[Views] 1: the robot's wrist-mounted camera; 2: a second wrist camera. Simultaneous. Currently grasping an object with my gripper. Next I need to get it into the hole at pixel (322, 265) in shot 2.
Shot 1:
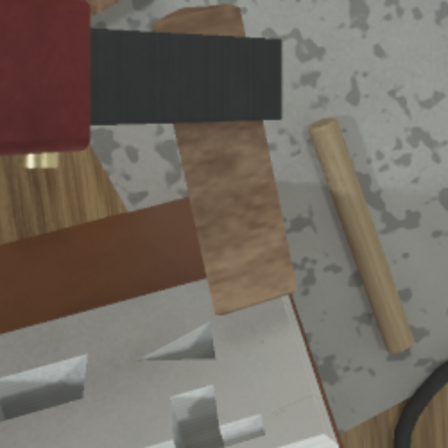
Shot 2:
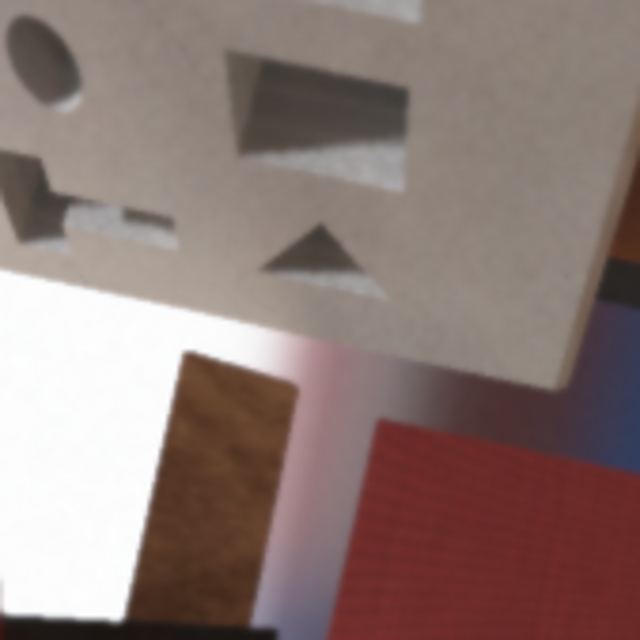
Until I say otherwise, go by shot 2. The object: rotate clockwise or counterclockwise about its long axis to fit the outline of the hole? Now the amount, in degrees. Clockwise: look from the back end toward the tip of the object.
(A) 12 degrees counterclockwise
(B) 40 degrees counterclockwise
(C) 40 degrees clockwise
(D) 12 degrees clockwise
C

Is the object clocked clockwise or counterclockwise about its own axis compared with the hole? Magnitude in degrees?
counterclockwise, 40 degrees

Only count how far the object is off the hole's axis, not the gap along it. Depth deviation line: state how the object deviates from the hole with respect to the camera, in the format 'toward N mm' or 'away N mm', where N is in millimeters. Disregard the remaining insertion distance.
away 12.7 mm

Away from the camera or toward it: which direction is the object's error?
Away from the camera.

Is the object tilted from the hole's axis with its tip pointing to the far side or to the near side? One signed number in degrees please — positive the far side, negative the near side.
-2

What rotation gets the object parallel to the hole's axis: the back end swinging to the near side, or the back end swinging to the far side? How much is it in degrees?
near side, 2 degrees

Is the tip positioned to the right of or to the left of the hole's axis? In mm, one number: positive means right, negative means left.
-6.0
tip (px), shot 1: (251, 298)
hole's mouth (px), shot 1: (187, 346)
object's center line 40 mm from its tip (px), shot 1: (197, 45)
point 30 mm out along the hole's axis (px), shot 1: (140, 173)
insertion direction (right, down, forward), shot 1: [0.20, 0.95, 0.25]
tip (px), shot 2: (233, 374)
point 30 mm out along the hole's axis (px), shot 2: (252, 538)
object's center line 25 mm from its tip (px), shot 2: (186, 595)
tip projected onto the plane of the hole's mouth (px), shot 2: (252, 304)
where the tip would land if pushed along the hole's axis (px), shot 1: (263, 347)
